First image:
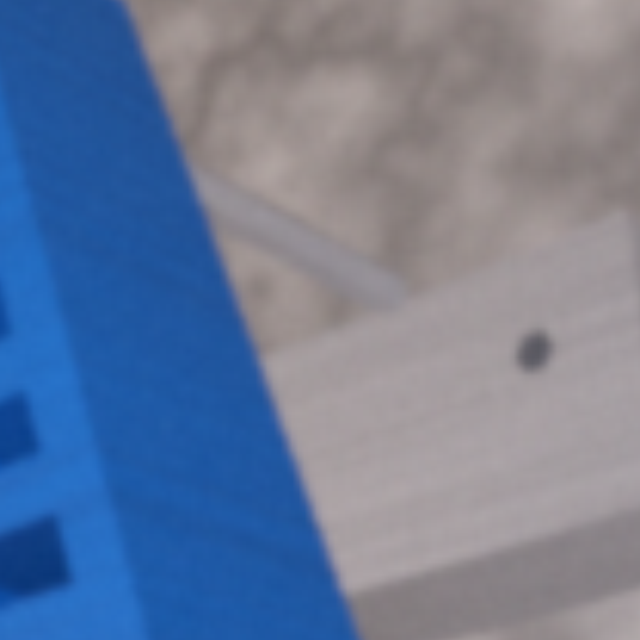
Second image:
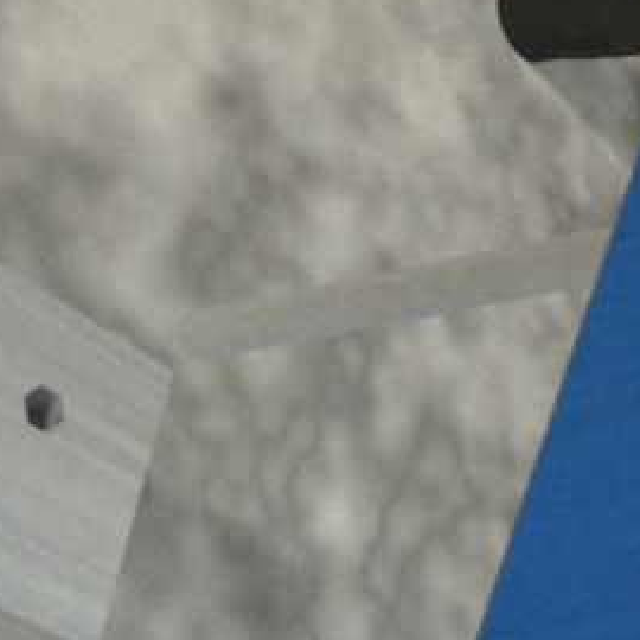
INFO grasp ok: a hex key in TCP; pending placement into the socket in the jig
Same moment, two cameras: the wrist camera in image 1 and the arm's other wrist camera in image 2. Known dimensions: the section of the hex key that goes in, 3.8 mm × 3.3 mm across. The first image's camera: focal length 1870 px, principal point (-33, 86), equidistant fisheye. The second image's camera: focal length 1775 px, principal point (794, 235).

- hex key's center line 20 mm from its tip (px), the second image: (402, 295)
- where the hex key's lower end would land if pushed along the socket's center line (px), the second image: (23, 398)
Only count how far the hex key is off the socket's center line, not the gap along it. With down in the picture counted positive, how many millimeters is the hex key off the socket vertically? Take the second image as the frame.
-1.4 mm
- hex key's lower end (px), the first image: (390, 293)
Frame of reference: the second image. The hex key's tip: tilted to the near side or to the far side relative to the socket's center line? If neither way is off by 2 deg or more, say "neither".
neither
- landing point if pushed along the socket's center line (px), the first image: (515, 359)
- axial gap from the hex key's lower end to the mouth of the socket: 19.2 mm
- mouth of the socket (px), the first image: (534, 351)
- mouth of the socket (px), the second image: (44, 409)
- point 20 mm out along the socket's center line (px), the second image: (220, 346)
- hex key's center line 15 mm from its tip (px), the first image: (291, 240)
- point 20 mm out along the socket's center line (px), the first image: (405, 281)
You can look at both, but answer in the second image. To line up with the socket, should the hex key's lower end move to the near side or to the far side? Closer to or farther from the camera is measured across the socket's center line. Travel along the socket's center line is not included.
far side
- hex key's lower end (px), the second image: (192, 337)
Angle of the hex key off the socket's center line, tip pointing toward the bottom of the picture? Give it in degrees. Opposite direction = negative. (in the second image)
-7
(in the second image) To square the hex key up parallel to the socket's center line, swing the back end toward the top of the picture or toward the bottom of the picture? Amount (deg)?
up, 7 deg
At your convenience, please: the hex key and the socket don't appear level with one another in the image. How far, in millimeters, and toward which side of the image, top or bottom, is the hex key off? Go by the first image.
Toward the bottom, 1.5 mm
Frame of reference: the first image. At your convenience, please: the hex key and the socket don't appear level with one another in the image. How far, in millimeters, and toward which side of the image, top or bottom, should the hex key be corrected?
Toward the top, 1.5 mm
